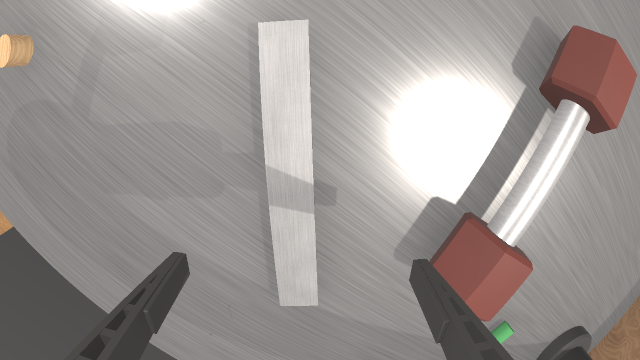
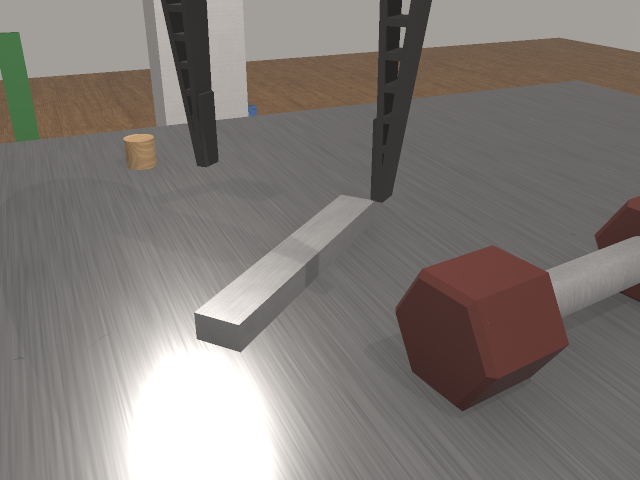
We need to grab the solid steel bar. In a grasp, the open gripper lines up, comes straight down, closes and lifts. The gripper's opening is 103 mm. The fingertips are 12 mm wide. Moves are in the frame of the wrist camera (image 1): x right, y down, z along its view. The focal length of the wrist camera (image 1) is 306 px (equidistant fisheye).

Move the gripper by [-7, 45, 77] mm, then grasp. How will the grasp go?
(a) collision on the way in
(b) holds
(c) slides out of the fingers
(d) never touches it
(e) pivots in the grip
e

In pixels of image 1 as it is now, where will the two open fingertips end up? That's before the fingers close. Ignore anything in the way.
[227, 294] and [368, 299]

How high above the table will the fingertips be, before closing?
9 mm
